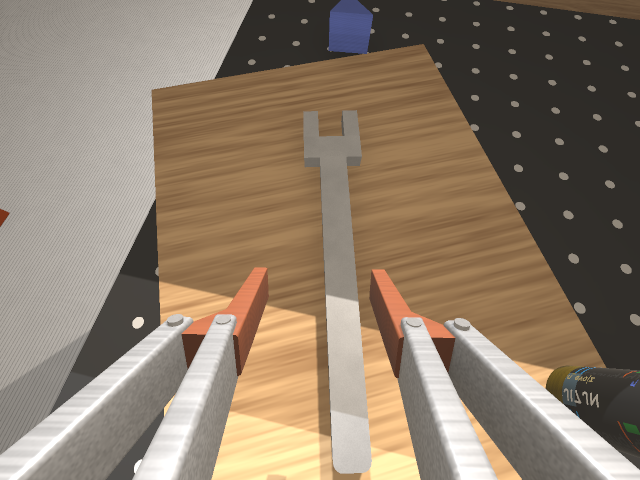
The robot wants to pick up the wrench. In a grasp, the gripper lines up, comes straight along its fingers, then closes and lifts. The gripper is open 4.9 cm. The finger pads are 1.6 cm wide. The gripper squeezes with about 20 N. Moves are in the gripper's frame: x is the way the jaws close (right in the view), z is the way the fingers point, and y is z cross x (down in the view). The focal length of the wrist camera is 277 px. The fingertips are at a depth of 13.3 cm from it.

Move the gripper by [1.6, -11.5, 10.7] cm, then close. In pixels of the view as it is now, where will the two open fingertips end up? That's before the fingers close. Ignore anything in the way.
[310, 67] and [379, 68]

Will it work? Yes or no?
No

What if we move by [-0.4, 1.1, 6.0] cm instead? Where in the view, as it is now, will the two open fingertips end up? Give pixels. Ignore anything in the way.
[278, 256] and [349, 257]

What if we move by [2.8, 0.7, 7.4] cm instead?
[324, 245] and [390, 246]
